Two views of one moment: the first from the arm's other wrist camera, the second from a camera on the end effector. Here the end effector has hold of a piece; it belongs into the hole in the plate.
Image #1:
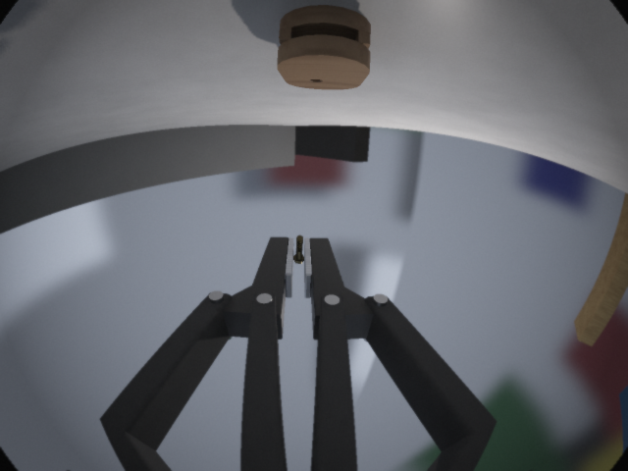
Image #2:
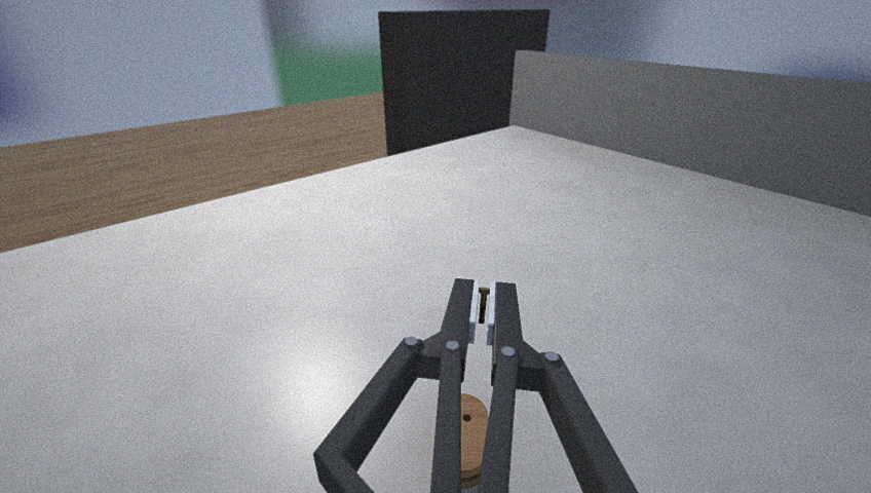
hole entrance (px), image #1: (315, 80)
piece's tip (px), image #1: (299, 237)
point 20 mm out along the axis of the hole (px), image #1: (313, 133)
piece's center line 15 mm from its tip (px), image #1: (298, 258)
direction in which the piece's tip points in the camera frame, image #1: [0.08, -0.67, -0.74]
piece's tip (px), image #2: (481, 323)
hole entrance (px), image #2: (467, 417)
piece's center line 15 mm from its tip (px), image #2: (484, 291)
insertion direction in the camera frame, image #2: [0.00, 0.86, 0.51]
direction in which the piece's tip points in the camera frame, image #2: [-0.08, 0.99, 0.12]
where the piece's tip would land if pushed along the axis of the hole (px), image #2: (474, 413)
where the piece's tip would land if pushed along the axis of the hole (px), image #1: (304, 82)

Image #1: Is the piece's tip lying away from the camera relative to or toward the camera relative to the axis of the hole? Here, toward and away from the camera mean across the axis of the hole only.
away

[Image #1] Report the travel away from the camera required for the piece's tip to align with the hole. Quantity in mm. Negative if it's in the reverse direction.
-3.5

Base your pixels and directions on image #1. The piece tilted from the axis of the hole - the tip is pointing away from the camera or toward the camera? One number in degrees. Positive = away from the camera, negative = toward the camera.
-24

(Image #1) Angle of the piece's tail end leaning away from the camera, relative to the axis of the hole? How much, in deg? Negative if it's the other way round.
24
